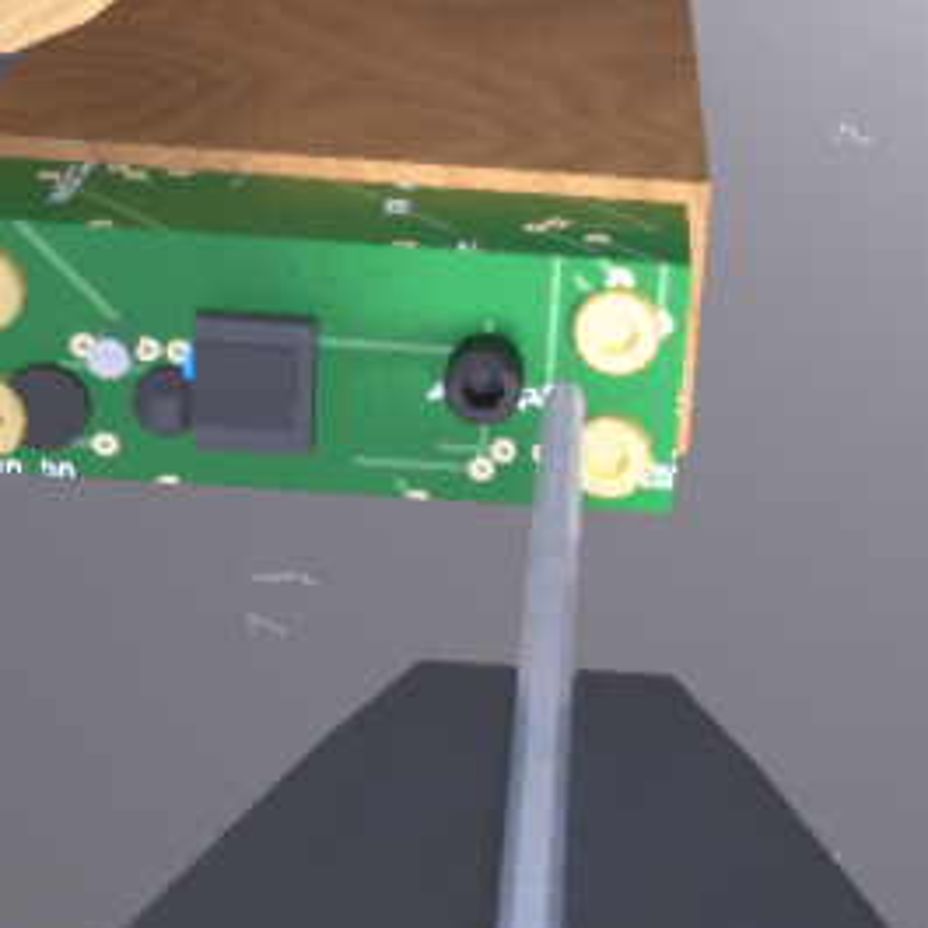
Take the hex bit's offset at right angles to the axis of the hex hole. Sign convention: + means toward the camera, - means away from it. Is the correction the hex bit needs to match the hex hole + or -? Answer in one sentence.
The correction is -.

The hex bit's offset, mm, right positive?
6.0 mm

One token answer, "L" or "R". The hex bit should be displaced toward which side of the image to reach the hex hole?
L

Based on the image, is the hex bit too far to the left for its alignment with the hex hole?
No
